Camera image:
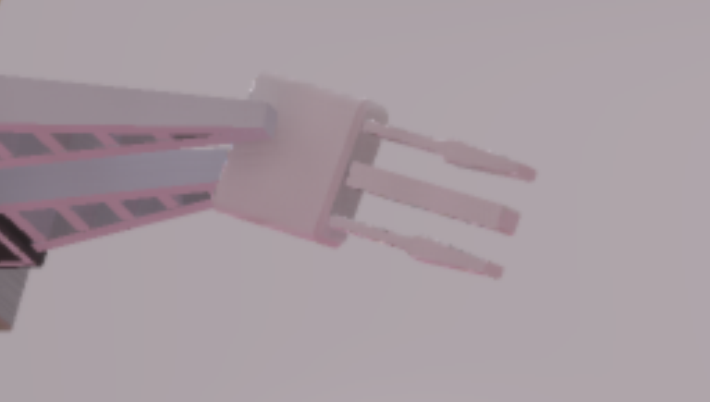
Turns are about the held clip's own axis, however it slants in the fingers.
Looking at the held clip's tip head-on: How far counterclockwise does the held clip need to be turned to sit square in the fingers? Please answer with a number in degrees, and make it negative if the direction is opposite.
-18
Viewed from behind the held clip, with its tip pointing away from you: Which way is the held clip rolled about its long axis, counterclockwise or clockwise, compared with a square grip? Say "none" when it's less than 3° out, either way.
clockwise
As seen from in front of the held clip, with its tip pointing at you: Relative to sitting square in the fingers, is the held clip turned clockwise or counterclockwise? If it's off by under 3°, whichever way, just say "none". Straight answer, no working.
counterclockwise
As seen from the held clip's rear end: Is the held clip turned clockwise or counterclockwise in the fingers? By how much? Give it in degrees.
18° clockwise
